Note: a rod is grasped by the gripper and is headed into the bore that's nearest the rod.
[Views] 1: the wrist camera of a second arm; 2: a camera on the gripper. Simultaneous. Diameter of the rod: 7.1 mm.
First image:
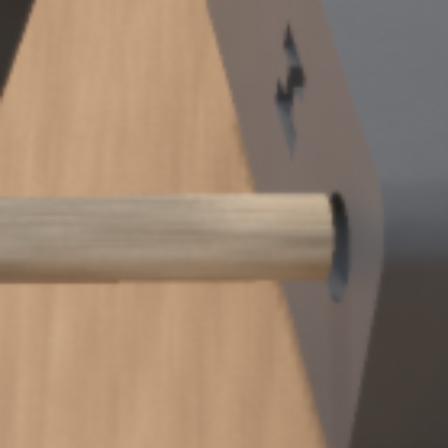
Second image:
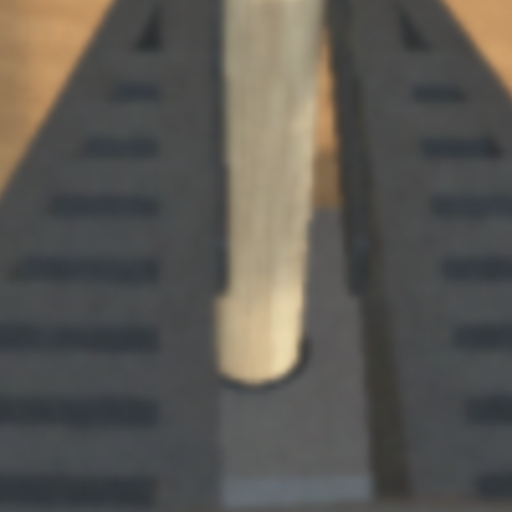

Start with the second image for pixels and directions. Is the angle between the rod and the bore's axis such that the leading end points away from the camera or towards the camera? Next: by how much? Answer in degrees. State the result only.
0°
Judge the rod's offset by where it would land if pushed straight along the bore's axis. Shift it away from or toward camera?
Away
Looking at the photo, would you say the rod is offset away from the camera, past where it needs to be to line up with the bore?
No
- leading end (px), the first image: (323, 237)
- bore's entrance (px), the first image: (336, 247)
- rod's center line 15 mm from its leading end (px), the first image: (144, 239)
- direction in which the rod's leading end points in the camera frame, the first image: [0.98, 0.00, 0.22]
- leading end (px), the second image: (252, 347)
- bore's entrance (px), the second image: (251, 347)
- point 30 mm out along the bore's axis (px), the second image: (267, 64)
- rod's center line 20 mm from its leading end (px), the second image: (263, 164)
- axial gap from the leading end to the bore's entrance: 1.3 mm
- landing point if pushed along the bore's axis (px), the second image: (251, 357)
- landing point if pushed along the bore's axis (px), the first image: (338, 237)
